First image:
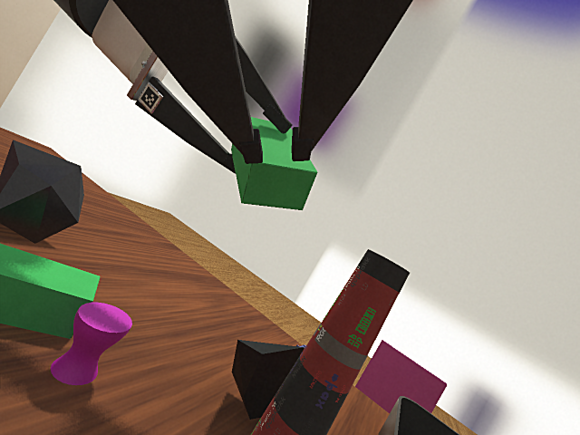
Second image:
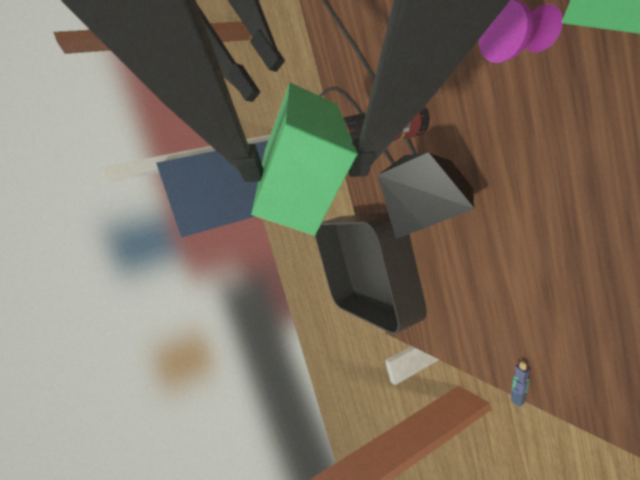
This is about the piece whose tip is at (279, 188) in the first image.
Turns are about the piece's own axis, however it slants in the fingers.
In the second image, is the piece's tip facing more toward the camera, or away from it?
Away
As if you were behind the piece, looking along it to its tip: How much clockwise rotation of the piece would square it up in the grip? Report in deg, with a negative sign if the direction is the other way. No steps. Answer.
-25.4
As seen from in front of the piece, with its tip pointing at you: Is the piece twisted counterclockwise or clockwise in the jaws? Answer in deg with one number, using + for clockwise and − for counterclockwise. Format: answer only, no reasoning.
-25.4
